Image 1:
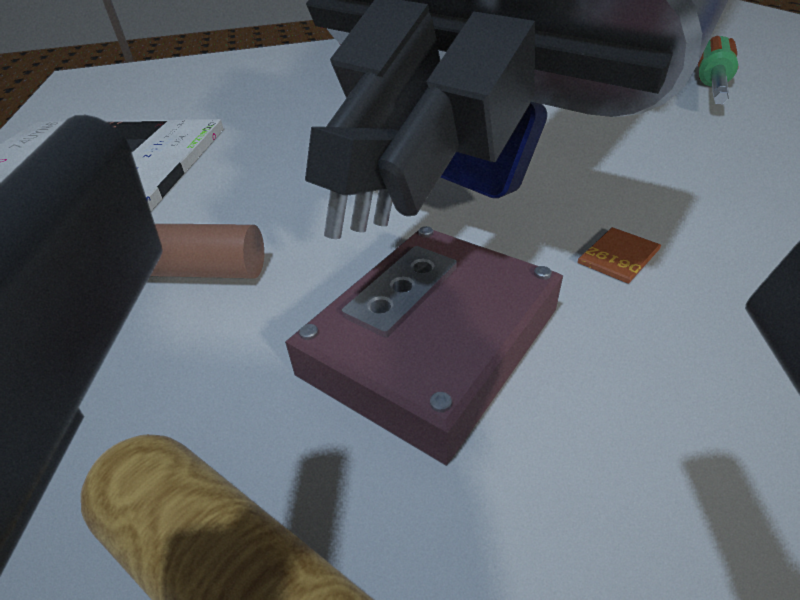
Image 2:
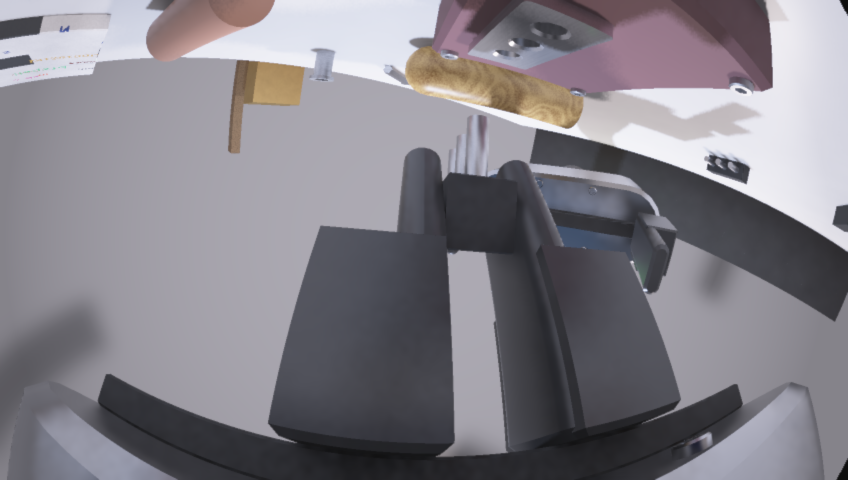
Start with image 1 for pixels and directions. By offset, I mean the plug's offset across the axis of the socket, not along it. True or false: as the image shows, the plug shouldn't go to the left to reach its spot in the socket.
True
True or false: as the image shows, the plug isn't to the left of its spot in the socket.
False
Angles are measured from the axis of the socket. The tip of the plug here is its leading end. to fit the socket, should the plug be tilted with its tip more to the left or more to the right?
right
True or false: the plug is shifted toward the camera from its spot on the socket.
True
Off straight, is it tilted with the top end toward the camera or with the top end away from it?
Top away
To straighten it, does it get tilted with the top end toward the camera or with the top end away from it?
Top toward
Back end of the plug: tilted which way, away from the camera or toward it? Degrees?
Away from the camera, 15.1°
